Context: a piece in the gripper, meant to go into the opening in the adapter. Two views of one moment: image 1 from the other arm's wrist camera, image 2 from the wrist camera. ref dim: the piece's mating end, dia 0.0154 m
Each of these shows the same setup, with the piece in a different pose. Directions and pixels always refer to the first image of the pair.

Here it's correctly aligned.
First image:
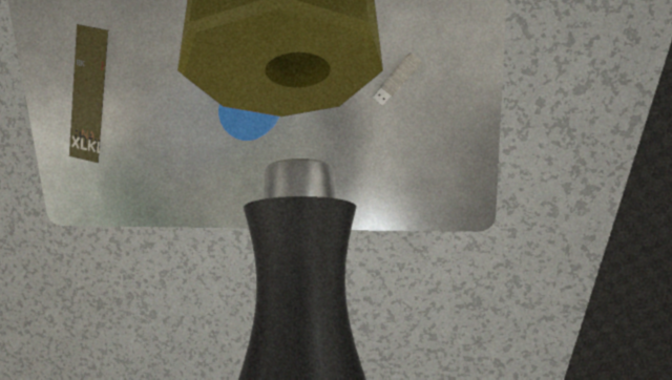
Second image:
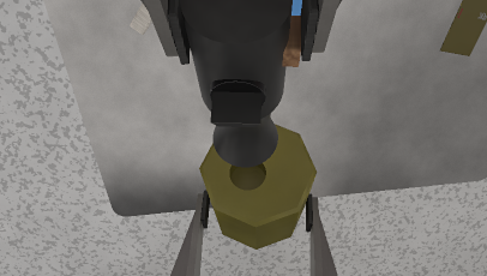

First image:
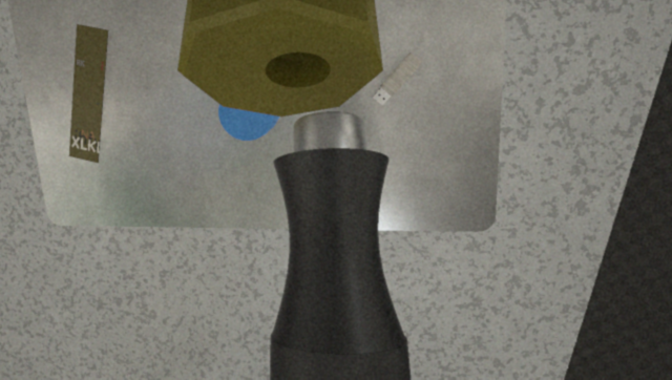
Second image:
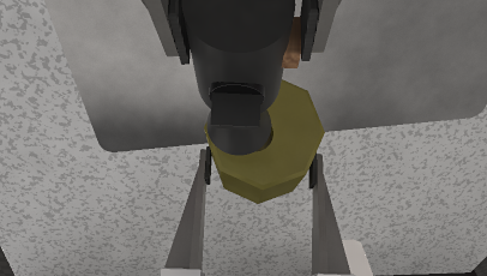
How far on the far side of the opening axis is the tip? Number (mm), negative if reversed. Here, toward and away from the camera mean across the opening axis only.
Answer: -5.0
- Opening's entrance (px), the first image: (297, 71)
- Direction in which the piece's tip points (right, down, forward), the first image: [0.00, -0.95, 0.31]

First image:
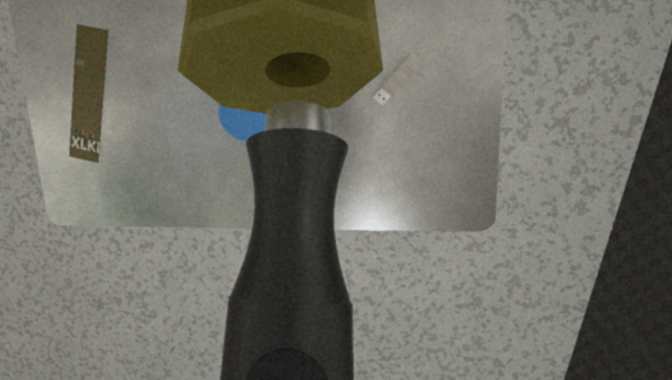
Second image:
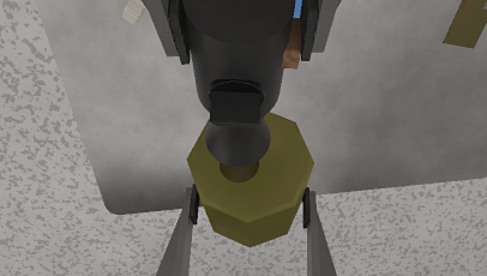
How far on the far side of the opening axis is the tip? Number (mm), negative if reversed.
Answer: 2.1
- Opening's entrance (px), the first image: (297, 71)
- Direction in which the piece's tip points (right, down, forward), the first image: [0.05, -0.92, 0.39]
